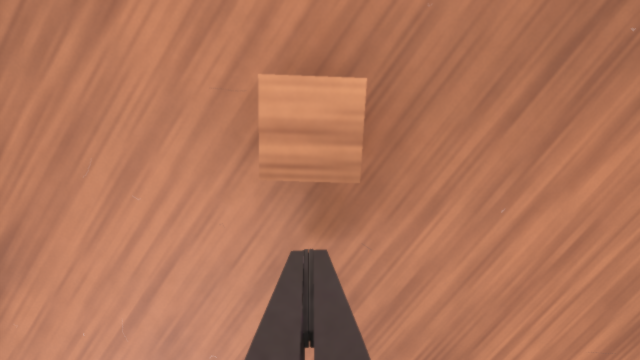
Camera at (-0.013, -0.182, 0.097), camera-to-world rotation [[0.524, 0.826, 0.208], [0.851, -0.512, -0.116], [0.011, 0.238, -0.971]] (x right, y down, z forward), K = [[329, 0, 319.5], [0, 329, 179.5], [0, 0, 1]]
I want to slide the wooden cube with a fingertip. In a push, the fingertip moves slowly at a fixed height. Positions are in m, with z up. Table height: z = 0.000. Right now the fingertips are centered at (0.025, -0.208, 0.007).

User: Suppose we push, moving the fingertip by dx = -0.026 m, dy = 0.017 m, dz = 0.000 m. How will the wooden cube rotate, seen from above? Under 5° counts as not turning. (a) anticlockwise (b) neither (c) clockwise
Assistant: b

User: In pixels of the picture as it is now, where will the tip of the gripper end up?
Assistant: (312, 155)

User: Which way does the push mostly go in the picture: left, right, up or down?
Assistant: up

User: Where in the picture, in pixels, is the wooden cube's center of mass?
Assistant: (311, 126)

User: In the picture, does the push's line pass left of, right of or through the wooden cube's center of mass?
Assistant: Through it
